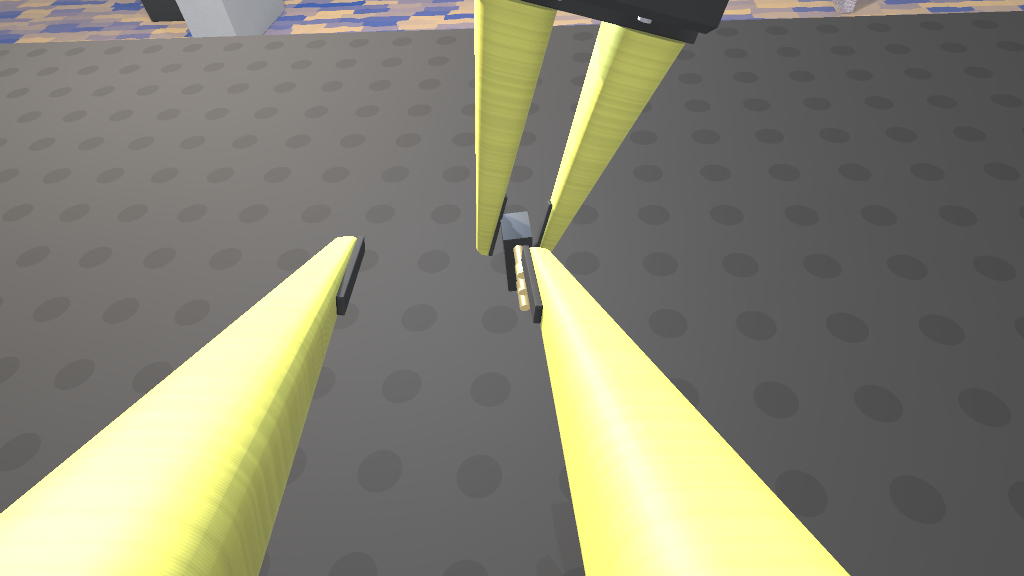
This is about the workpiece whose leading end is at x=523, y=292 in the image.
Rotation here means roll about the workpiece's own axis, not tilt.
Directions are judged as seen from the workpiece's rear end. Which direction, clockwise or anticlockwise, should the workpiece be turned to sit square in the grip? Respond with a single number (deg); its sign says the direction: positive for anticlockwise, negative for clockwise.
19

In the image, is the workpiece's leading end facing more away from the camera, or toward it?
Toward

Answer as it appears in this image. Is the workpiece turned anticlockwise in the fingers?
Yes
